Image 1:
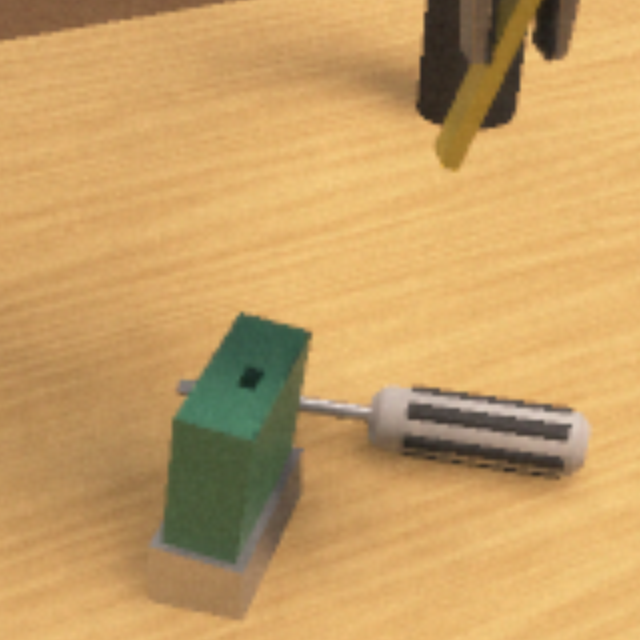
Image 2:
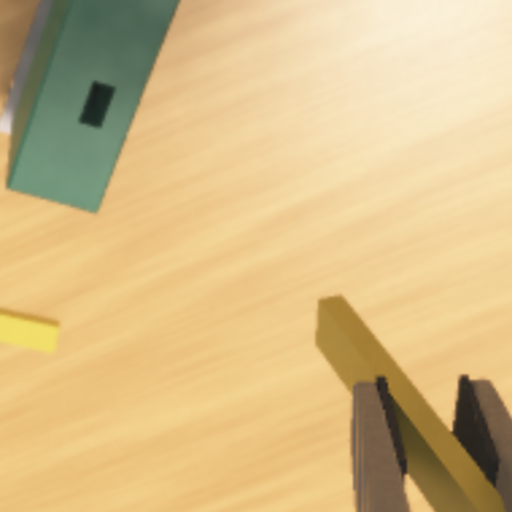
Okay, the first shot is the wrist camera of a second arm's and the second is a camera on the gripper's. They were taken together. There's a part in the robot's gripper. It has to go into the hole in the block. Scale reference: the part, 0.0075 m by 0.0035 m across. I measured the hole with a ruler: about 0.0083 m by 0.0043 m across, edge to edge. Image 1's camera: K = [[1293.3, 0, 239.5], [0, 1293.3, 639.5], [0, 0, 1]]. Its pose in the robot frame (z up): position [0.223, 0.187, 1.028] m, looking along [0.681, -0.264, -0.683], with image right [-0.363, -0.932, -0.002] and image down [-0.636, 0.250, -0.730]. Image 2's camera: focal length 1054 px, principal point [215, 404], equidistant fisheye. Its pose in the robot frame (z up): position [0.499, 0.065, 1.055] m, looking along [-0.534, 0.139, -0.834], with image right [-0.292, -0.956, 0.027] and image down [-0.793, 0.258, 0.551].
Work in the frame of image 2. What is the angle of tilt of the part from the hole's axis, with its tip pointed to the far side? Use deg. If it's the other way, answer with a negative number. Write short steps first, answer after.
Tip at [326, 317]
30 mm back along its center line: [431, 457]
If it were straight, that would be at [384, 453]
The difference has a component of 20.9 px to the far side
At about 6.44 px/mm, that's 20.9 / 6.44 = 3.2 mm
Its rear end leans asin(3.2 / 30) = 6° that way, so its tip points to the near side
Answer: -6
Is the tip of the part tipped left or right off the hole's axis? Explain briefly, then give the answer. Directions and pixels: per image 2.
Tip at [326, 317]
30 mm back along its center line: [431, 457]
If it were straight, that would be at [384, 453]
The difference has a component of 46.8 px right
At about 8.56 px/mm, that's 46.8 / 8.56 = 5.5 mm
Its rear end leans asin(5.5 / 30) = 11° that way, so its tip points left
Answer: Left
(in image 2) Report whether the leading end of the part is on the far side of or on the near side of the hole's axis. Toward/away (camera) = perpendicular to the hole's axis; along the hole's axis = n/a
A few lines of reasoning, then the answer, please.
Image 2: tip at [326, 317], hole at [97, 104]
Image 1: tip at [444, 160], hole at [250, 378]
Let g be the gap along the axis, d the offset away from image 2's camera, and s the offset to the right in image 2
s ≈ 24.5 mm
In image 2 it looks 31.8 mm out along the axis: 0.34 g + 0.92 d - 0.18 s = 31.8
In image 1 it looks 43.9 mm out along the axis: 0.83 g - 0.5 d + 0.22 s = 43.9
Solving: g = 57.3 mm, d = 18.2 mm
Answer: Far side
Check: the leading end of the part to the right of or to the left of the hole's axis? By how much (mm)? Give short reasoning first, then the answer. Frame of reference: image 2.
Tip at [326, 317], hole at [97, 104]
Gap along the axis ≈ 57.2 mm
Pushed straight in, it lands at [255, 157]
Its miss has a component of 137.1 px right
Scale that way ≈ 5.6 px/mm
Offset = 137.1 / 5.6 = 24.5 mm
Answer: 24.5 mm right
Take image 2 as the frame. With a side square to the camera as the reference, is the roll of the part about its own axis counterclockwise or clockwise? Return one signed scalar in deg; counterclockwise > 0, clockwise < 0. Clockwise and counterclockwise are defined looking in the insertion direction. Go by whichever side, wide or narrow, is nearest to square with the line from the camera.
-33
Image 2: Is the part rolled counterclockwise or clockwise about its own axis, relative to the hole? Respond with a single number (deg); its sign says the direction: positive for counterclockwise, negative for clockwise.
23
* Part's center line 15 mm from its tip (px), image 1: [481, 83]
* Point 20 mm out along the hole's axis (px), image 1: [261, 297]
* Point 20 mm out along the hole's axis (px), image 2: [101, 146]
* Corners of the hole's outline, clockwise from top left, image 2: [93, 80], [116, 87], [100, 129], [77, 122]
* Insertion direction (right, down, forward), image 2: [-0.14, -0.58, 0.80]
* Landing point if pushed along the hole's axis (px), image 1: [385, 416]
